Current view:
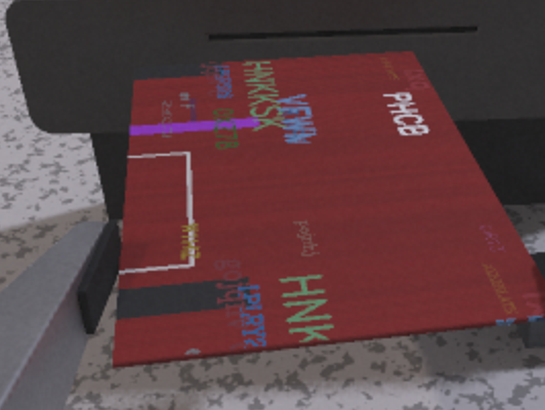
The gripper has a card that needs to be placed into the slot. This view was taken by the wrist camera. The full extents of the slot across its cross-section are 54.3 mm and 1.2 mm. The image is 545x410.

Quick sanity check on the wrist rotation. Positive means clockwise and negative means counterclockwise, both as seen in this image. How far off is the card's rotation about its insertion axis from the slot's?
2°
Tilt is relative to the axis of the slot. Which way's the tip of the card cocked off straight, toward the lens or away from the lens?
Away
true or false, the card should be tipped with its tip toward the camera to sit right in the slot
true
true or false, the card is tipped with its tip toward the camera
false
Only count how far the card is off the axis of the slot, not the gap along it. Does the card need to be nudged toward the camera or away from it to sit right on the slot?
Toward it
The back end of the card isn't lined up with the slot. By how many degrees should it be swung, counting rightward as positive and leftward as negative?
-8°
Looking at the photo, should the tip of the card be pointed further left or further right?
It should be pointed further right.
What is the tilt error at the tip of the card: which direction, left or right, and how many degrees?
Left, 8°
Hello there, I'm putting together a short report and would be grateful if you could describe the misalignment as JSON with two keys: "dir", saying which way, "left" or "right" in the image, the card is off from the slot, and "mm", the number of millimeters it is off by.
{"dir": "left", "mm": 13.1}
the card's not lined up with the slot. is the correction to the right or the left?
to the right
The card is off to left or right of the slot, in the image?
Left
